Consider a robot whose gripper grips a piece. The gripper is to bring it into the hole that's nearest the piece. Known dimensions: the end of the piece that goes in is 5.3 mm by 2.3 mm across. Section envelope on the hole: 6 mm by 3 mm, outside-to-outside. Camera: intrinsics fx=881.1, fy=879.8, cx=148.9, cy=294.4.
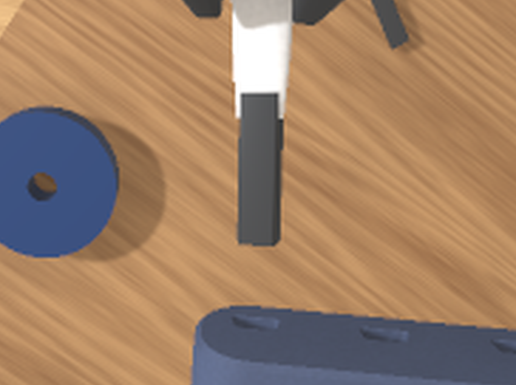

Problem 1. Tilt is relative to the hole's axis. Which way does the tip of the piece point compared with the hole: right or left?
Right
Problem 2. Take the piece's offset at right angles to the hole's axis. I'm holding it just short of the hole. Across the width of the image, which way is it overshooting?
To the left.
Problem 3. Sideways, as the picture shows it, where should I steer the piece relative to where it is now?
Further right
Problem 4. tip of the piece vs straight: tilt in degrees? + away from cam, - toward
-8°
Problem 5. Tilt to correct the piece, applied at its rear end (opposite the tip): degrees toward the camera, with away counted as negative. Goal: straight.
8°
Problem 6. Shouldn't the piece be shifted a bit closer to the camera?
No
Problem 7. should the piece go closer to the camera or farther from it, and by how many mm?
farther from the camera, 3.0 mm
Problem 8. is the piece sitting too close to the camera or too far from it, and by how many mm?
too close to the camera, 3.0 mm
